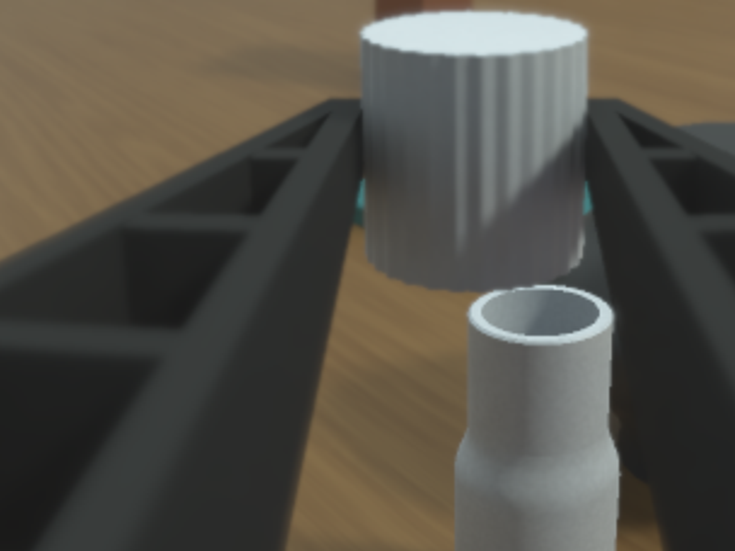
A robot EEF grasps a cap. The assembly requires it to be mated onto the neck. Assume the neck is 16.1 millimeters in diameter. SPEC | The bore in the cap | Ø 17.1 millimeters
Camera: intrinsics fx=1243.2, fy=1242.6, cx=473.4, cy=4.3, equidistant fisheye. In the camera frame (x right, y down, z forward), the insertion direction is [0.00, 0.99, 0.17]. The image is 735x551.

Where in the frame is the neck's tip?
(540, 311)
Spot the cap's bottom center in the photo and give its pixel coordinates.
(474, 250)
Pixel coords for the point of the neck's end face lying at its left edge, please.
(468, 310)
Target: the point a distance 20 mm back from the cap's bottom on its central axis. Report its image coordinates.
(474, 44)
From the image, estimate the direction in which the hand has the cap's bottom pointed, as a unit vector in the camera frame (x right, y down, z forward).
[0.00, 0.99, 0.17]
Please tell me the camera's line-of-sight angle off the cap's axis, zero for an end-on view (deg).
69°
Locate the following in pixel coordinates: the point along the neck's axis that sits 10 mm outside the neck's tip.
(542, 227)
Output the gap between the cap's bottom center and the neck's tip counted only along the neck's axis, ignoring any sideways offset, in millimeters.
13.6 mm
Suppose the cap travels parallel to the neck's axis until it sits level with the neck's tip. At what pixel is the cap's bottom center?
(474, 378)
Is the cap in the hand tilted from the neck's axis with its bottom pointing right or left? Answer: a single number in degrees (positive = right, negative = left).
0
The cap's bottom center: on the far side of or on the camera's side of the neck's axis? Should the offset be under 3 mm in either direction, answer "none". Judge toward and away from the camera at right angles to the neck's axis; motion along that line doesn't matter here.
camera's side
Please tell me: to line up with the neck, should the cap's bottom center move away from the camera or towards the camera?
away
